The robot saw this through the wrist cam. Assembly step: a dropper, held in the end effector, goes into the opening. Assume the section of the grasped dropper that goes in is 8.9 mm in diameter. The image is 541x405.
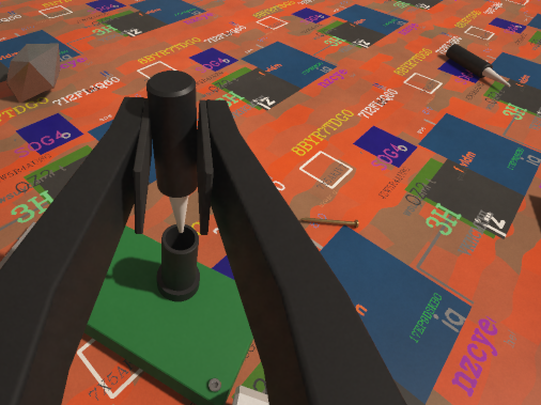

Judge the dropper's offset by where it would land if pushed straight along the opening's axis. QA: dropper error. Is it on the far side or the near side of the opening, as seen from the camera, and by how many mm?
Near side, 4.8 mm
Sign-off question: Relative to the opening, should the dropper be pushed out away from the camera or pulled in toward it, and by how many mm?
Out away from the camera, 4.8 mm
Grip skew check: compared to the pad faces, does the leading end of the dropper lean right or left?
right
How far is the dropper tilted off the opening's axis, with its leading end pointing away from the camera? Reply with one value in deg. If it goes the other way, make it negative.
0
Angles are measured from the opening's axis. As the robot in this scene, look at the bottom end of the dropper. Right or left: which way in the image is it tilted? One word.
right
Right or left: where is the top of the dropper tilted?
left
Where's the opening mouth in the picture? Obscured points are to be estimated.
[180, 237]
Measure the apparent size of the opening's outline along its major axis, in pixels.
30
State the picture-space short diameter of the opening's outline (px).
24
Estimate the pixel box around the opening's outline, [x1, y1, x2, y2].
[165, 226, 195, 250]
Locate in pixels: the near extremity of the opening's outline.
[179, 250]
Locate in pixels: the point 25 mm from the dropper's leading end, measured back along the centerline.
[178, 186]
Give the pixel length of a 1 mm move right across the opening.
2.4
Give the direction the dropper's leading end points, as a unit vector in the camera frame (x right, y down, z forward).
[0.02, 0.80, 0.60]
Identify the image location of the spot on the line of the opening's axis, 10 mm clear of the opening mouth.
[181, 222]
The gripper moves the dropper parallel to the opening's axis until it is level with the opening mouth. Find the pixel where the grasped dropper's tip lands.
[180, 247]
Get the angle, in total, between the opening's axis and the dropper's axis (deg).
4
